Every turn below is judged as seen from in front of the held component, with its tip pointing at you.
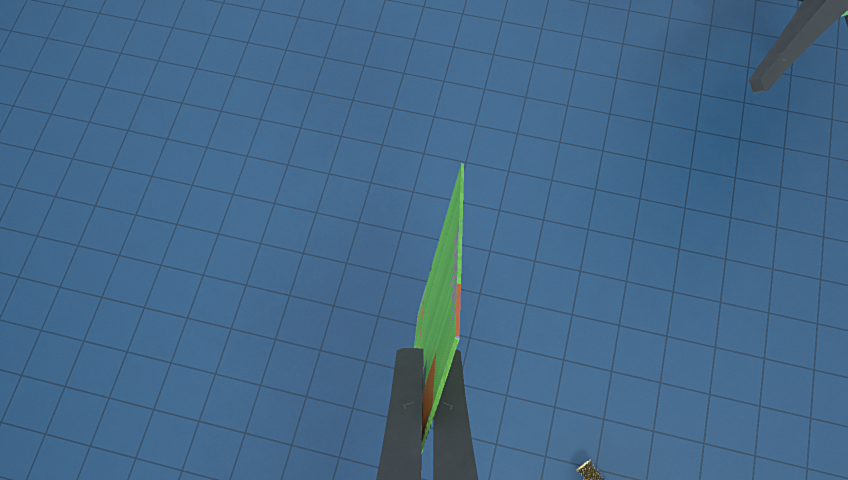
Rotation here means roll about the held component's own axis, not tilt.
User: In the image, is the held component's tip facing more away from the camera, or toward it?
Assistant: Away
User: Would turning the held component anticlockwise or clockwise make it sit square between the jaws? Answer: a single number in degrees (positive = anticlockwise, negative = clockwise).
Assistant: -13
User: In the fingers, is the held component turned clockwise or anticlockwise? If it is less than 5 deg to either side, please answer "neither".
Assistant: Anticlockwise
